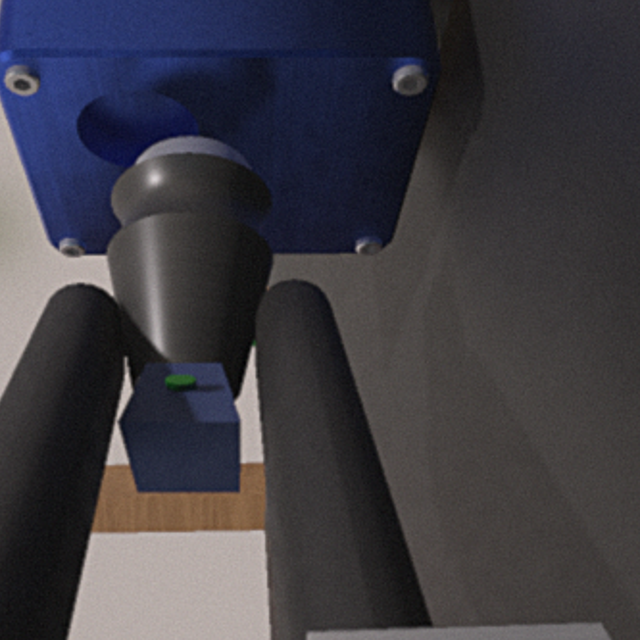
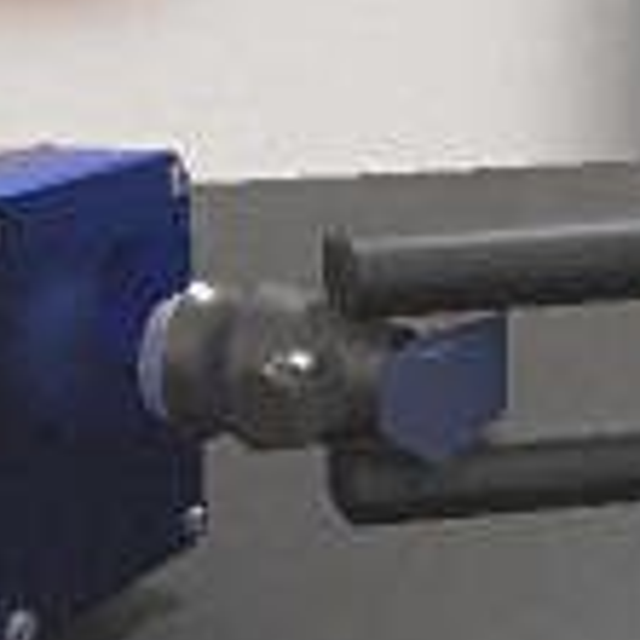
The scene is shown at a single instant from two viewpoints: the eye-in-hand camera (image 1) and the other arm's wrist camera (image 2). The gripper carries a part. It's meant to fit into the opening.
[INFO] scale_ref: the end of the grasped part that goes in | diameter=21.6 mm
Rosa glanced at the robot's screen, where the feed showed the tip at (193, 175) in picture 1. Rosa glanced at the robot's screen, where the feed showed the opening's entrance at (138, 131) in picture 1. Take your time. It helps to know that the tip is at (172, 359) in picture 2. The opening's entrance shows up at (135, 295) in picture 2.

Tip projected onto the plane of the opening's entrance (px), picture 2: (132, 354)
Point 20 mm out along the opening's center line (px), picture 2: (233, 304)
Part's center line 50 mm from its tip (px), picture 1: (185, 436)
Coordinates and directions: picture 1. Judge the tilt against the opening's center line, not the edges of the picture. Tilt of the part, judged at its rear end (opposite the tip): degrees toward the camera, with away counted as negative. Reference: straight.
2°
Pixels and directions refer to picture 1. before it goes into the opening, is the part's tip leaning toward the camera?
no
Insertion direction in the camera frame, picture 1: [-0.02, -0.89, 0.46]
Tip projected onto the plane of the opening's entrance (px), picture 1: (193, 138)
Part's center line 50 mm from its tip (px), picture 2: (450, 384)
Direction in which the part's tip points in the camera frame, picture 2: [-0.85, -0.11, 0.51]
